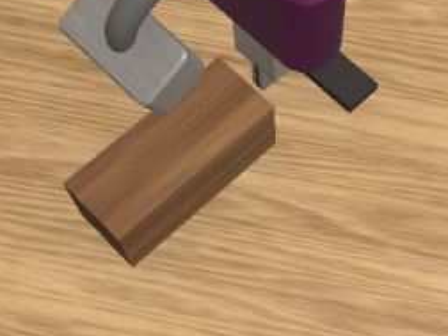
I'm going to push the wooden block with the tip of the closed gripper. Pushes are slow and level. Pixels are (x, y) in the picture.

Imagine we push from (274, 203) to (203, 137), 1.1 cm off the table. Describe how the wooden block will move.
It slides, and turns counterclockwise by about 35° (seen from above).
